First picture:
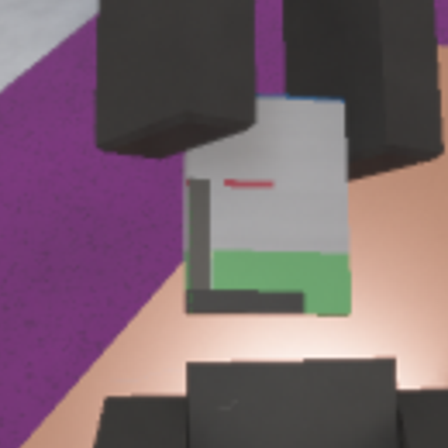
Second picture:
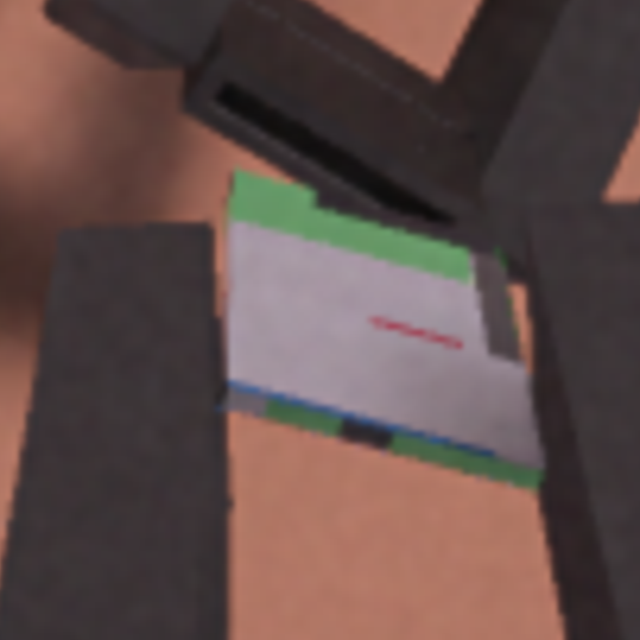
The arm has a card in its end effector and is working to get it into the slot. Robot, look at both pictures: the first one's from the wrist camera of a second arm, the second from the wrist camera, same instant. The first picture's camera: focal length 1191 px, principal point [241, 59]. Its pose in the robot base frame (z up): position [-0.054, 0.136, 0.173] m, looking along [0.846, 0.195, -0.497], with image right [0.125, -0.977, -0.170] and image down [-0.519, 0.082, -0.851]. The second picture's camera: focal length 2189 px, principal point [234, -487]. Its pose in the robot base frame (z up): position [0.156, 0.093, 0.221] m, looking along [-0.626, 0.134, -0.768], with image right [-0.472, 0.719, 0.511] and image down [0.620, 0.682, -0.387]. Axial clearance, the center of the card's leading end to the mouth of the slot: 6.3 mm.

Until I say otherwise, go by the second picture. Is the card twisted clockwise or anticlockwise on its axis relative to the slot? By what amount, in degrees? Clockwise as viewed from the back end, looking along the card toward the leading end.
Anticlockwise, 17°

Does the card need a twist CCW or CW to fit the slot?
It needs a 17° twist CW.

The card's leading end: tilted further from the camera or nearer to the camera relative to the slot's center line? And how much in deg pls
0°

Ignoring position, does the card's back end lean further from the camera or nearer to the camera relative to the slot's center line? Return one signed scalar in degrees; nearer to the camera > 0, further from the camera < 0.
0

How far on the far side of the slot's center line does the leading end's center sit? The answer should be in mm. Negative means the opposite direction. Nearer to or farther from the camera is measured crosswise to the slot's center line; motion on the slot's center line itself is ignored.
1.6

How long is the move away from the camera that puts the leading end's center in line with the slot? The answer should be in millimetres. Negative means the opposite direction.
-1.6

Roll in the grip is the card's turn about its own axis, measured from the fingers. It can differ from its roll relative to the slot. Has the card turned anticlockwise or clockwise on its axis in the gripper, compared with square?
Clockwise
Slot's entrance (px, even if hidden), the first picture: [290, 360]
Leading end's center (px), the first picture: [269, 315]
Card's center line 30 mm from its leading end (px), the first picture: [265, 108]
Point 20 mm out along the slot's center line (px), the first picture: [285, 217]
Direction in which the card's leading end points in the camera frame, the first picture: [0.01, 0.96, -0.29]
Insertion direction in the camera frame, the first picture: [0.02, 0.96, -0.29]
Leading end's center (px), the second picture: [363, 214]
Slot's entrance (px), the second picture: [334, 163]
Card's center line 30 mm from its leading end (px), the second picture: [382, 423]
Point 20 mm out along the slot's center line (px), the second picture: [344, 285]
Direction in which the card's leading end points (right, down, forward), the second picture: [0.01, -0.19, 0.98]
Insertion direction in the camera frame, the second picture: [0.01, -0.20, 0.98]
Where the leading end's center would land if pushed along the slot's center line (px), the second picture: [360, 178]
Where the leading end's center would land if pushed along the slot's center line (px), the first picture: [271, 361]
